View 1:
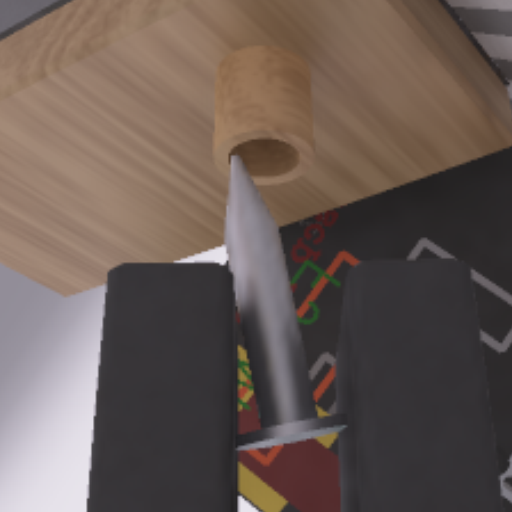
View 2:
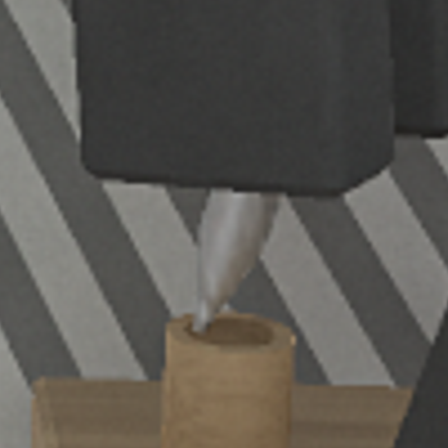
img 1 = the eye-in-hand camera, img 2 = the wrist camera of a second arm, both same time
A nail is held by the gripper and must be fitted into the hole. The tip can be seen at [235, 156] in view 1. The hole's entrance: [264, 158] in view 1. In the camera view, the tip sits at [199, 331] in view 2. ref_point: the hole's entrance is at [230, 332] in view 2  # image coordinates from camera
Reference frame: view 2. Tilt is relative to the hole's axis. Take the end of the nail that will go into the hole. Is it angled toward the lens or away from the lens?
Toward the lens

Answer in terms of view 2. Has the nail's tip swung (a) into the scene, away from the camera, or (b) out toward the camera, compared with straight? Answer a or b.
b

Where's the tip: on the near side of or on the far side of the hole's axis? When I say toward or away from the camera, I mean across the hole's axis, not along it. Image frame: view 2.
near side

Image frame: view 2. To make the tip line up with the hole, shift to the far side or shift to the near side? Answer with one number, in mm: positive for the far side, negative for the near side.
+1.9

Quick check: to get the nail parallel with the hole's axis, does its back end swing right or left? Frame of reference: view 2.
left

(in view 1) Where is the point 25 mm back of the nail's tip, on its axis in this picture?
[288, 416]

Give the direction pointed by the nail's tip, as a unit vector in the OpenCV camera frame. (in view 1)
[-0.19, -0.91, 0.38]

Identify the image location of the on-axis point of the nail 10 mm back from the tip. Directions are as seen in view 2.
[241, 211]

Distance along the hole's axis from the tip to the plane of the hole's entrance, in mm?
0.5 mm

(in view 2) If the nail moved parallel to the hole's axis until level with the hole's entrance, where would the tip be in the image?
[199, 338]

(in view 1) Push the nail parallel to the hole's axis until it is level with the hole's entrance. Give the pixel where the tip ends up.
[235, 151]

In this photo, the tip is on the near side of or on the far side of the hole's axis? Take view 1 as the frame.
near side
